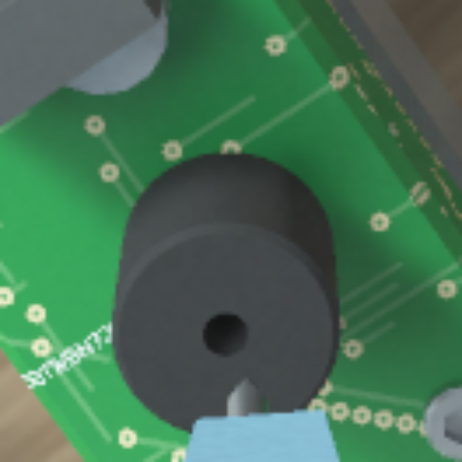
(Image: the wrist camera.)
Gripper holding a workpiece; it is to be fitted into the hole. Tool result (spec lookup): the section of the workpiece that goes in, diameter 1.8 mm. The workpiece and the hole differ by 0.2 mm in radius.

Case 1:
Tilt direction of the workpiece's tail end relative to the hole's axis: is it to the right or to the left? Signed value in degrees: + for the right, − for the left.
1
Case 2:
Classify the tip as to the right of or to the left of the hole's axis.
right
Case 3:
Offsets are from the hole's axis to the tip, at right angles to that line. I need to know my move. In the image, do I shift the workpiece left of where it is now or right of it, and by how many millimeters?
Left of it, 1.1 mm
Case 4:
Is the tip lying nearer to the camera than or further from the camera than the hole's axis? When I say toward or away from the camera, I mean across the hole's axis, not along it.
further
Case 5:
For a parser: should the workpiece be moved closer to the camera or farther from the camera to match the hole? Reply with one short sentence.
It should be moved closer to the camera.
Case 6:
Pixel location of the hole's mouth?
[225, 334]
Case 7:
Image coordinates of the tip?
[247, 379]
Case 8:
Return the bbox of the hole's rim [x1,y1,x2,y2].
[202, 313, 248, 356]
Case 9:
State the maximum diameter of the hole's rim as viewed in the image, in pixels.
46
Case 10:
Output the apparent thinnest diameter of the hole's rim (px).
43
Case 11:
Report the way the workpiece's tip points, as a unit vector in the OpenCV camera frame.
[-0.02, -0.19, 0.98]
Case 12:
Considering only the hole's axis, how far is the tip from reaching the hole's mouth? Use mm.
2.7 mm
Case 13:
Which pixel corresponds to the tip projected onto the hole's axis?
[225, 357]
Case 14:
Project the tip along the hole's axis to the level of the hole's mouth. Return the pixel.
[247, 357]
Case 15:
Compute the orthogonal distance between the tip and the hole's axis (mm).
1.6
